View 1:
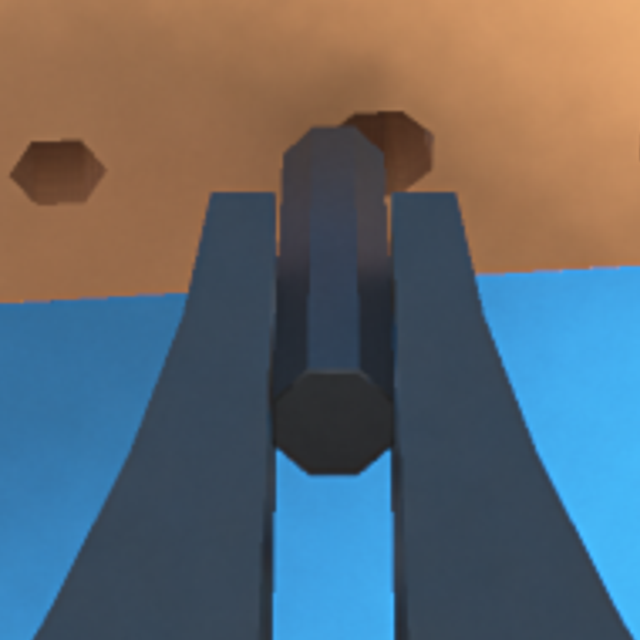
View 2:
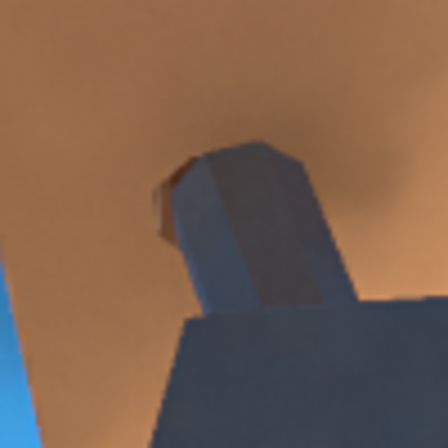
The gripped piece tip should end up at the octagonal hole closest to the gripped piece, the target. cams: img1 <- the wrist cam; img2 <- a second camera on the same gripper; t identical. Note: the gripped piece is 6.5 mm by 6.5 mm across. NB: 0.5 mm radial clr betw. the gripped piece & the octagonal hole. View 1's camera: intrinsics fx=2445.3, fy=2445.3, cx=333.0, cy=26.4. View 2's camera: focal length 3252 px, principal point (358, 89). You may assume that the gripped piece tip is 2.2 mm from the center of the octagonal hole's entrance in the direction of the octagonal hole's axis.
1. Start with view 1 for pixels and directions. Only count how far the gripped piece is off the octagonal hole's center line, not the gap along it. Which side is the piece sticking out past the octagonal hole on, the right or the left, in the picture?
left
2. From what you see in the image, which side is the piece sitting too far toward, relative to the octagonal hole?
The left
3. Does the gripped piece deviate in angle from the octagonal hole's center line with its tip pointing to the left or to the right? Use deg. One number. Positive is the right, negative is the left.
3
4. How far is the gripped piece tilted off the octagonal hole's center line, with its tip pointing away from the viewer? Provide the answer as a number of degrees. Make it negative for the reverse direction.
17
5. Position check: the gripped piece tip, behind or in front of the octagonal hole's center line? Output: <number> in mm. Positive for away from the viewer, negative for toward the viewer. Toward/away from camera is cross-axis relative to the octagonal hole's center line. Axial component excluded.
-1
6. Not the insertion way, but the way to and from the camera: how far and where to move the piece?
1 mm farther from the camera
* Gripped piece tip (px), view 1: (333, 172)
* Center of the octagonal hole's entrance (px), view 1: (376, 155)
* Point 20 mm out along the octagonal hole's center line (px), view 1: (414, 380)
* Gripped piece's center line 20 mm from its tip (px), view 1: (333, 322)
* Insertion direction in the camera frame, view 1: [-0.10, -0.62, 0.78]
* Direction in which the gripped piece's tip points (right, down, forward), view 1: [0.00, -0.37, 0.93]
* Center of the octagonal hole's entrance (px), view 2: (231, 211)
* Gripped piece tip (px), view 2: (238, 198)
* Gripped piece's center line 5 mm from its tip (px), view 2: (262, 261)
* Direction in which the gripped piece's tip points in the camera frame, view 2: [-0.25, -0.55, 0.79]
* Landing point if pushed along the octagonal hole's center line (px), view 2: (241, 165)
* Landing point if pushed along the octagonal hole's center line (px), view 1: (330, 149)
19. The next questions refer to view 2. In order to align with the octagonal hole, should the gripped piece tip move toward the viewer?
No
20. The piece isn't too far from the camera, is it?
No, it isn't.
